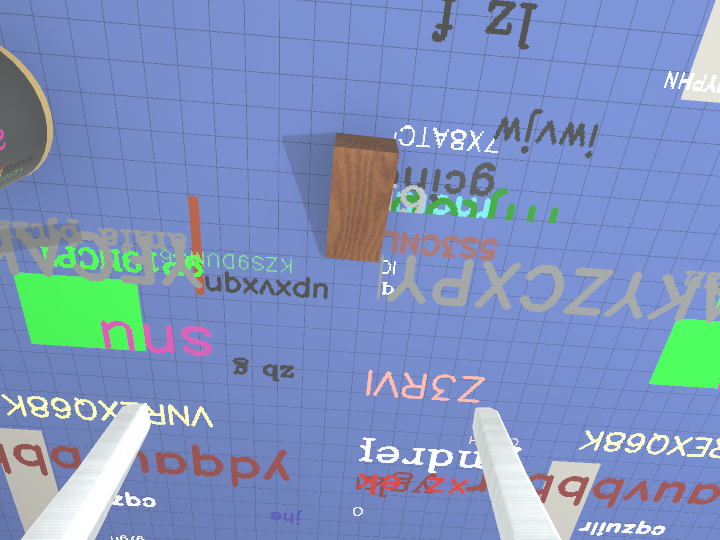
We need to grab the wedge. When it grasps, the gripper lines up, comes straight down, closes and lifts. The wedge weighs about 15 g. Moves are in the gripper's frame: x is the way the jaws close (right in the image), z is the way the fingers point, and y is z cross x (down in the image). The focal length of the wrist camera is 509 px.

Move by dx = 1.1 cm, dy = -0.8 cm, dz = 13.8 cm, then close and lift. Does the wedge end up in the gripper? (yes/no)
yes

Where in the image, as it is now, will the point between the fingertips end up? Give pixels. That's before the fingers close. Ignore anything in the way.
(360, 185)

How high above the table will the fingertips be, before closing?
1.1 cm

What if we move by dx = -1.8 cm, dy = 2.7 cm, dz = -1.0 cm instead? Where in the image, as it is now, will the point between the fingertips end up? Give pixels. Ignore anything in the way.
(233, 535)

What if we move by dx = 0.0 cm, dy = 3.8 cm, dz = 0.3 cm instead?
(316, 518)

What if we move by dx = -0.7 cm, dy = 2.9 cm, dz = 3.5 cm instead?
(301, 407)

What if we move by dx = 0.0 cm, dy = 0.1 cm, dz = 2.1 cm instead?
(318, 362)

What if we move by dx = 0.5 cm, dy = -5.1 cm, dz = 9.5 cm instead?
(345, 105)

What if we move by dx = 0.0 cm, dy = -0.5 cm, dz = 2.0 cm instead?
(317, 345)

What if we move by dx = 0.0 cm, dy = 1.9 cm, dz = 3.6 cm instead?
(323, 379)
